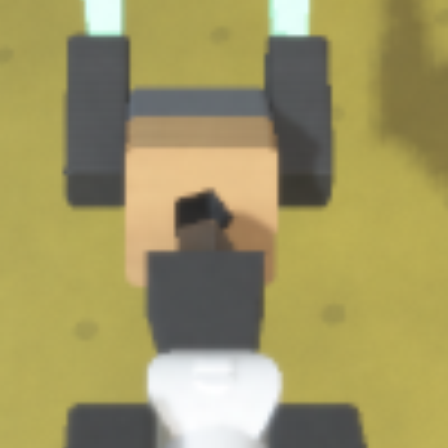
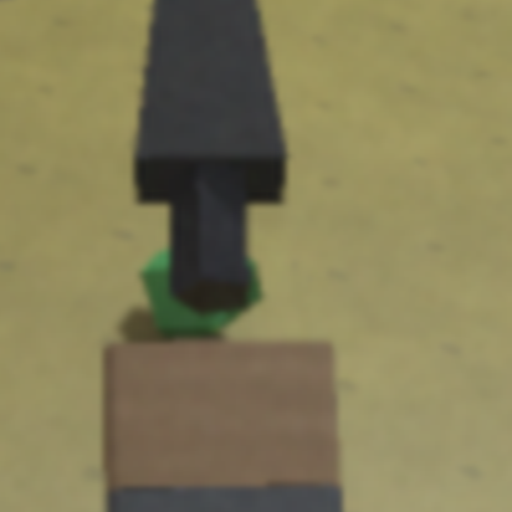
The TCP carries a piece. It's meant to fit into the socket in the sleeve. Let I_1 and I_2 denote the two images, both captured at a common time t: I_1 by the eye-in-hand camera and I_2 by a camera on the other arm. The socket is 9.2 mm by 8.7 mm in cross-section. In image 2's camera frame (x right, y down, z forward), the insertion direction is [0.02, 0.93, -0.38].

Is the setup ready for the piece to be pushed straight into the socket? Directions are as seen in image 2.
Yes. It's lined up and straight, so push it straight in.
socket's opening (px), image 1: (201, 218)
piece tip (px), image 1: (203, 244)
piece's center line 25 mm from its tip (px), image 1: (207, 319)
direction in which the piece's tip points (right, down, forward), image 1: [-0.01, -0.45, 0.89]
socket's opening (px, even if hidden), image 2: (216, 390)
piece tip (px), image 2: (214, 297)
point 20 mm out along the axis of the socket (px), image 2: (211, 213)
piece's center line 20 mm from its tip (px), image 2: (208, 129)
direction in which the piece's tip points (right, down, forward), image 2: [0.02, 0.93, -0.38]
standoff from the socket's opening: 10 mm
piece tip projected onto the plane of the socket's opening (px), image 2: (216, 390)
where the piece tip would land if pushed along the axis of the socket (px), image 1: (201, 218)
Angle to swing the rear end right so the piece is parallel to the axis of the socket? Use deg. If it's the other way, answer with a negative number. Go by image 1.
0
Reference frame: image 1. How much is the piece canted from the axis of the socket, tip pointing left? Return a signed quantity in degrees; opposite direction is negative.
0
